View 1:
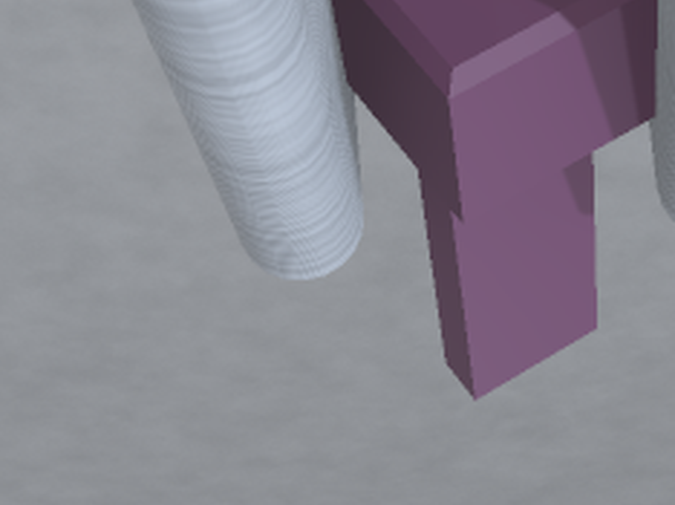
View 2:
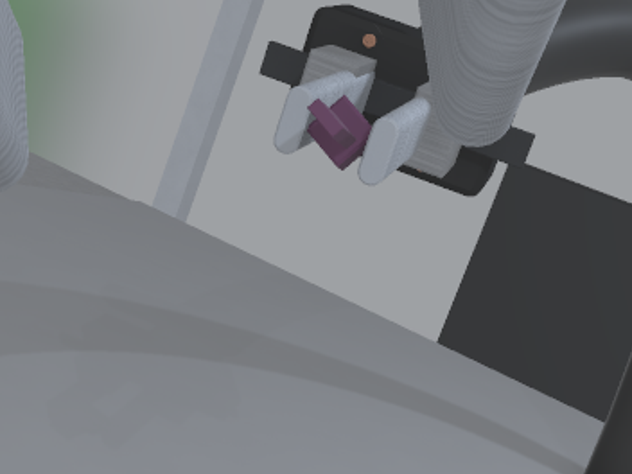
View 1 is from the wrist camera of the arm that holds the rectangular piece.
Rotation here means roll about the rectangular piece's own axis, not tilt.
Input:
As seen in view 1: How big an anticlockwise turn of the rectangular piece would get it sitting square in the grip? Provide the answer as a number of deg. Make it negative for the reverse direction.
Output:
-29
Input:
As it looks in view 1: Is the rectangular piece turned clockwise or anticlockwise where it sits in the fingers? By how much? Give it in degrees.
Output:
29° anticlockwise
